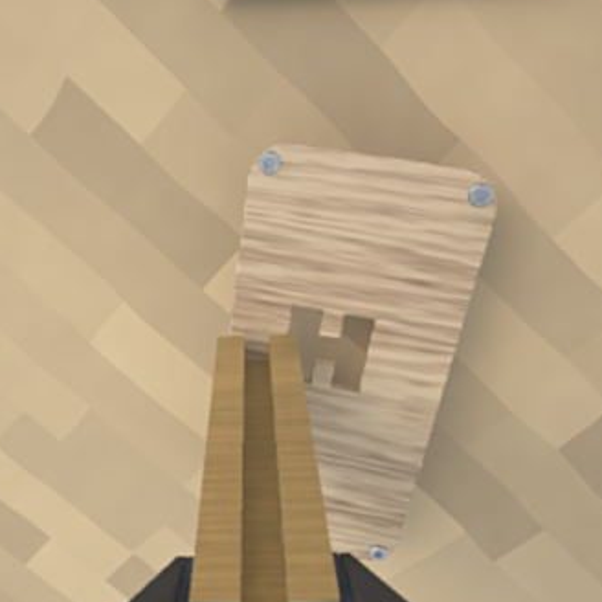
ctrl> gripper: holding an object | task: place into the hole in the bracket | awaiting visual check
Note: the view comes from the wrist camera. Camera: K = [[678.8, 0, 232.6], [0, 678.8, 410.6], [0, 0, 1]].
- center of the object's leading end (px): (257, 370)
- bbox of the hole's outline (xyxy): [280, 307, 375, 392]
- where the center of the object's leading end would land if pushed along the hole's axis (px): (258, 367)
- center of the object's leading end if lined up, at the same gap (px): (325, 354)
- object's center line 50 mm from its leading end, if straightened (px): (225, 452)
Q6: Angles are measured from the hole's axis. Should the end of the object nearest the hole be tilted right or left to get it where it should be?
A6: right
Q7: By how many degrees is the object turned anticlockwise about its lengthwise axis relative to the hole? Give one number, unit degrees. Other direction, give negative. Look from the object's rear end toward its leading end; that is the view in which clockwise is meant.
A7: 9
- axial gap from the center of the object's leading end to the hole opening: 2.9 mm
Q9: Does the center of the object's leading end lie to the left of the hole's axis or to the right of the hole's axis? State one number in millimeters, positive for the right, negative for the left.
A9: -18.7
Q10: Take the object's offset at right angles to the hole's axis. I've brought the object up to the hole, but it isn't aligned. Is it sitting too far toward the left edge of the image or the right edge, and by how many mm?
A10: The left edge, 18.7 mm
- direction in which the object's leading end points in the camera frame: [0.02, -0.47, 0.88]
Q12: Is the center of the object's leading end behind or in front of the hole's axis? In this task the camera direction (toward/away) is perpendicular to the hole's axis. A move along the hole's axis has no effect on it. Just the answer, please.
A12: behind
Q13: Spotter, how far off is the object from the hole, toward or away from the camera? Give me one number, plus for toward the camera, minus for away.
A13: -11.5 mm
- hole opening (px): (326, 350)
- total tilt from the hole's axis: 10°
